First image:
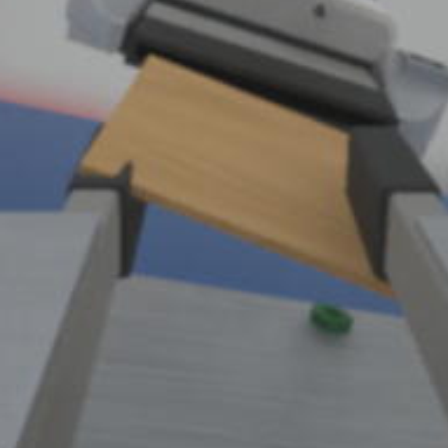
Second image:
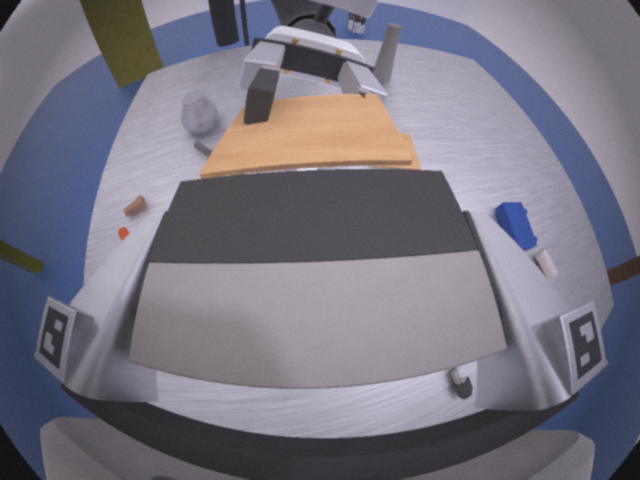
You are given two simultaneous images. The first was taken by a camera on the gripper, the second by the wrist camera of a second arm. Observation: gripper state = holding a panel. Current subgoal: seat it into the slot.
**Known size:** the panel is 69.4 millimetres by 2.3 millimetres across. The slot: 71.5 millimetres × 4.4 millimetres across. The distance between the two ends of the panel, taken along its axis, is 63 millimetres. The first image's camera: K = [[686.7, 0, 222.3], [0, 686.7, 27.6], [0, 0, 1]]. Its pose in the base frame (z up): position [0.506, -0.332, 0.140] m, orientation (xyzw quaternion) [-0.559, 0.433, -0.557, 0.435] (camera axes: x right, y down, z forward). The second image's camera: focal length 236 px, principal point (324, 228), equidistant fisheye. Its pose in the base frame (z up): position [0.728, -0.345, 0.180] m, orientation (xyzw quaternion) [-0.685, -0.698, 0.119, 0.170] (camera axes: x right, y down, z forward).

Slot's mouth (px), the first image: (262, 91)
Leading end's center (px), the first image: (273, 109)
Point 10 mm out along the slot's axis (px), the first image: (263, 102)
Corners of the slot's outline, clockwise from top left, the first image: (137, 43), (389, 124), (384, 138), (133, 58)
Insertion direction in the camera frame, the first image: [0.02, -0.20, 0.98]
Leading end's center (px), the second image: (299, 166)
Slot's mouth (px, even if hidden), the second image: (309, 182)
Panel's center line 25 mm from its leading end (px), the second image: (304, 129)
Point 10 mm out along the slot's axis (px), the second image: (309, 160)
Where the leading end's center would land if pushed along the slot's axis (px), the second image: (298, 186)
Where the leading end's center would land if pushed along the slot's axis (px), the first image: (272, 98)
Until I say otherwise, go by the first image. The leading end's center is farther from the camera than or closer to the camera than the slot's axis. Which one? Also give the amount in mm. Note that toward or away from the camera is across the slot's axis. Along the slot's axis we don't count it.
2.4 mm farther
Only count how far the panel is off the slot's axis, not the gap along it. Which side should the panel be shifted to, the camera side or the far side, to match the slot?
The camera side, 2.4 mm.
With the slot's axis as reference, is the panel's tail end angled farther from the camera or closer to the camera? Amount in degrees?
3 deg farther
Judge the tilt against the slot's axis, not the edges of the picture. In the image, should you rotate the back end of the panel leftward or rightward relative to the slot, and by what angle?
Rightward, 4°
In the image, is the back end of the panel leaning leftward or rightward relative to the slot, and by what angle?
Leftward, 4°
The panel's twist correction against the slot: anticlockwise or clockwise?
The twist correction is anticlockwise.
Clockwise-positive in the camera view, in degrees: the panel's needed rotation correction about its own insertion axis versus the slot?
-4°
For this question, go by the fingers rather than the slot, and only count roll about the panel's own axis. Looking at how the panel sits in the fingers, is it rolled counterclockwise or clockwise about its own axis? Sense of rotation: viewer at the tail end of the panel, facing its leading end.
Clockwise
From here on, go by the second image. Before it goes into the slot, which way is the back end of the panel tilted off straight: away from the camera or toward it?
The back end is tilted 4° away from the camera.
